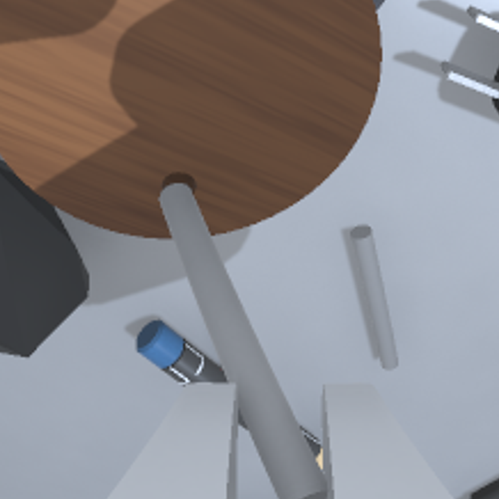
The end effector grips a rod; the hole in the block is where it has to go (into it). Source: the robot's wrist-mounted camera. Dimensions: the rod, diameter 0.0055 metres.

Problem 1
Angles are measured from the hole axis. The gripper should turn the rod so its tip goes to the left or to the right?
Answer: So the tip goes to the right.
